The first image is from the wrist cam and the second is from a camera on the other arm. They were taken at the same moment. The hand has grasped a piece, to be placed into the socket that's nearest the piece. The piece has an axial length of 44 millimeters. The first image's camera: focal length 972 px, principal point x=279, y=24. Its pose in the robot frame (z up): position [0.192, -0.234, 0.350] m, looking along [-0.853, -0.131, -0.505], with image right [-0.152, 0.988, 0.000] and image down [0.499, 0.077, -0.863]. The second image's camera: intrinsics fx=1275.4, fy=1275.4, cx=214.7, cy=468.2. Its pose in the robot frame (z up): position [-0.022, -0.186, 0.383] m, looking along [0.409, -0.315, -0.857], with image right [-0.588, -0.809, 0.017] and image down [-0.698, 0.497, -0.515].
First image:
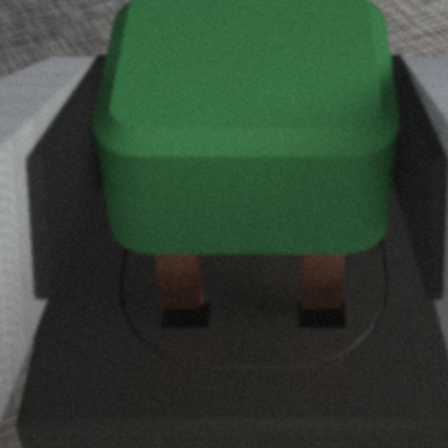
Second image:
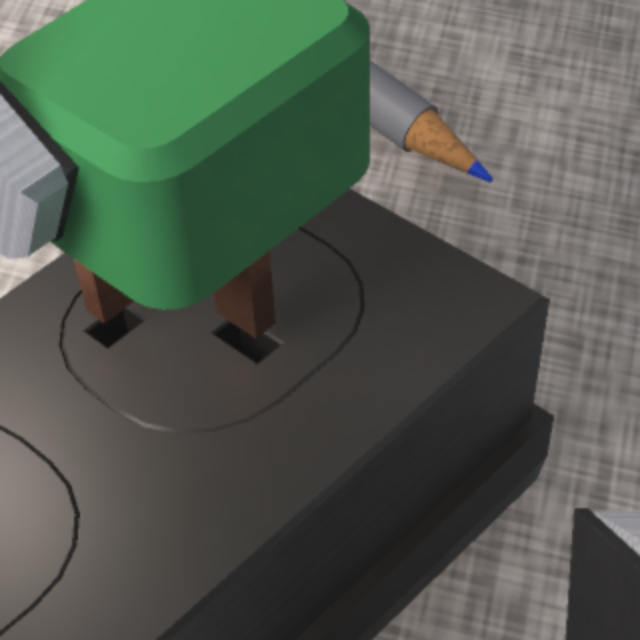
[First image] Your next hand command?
It's lined up and straight, so guide it straight in.
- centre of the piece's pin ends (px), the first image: x=253, y=251
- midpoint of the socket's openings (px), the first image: x=254, y=264
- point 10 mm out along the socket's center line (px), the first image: x=253, y=226
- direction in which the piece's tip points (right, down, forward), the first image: [0.00, 0.77, 0.64]
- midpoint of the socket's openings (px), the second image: x=211, y=313
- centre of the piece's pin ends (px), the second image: x=210, y=296
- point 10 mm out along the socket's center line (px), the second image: x=204, y=264
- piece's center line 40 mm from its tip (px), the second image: x=177, y=62
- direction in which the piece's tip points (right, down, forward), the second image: [0.10, 0.61, 0.79]
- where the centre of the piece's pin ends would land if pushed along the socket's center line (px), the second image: x=212, y=313
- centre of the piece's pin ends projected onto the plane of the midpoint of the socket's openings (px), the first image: x=253, y=264
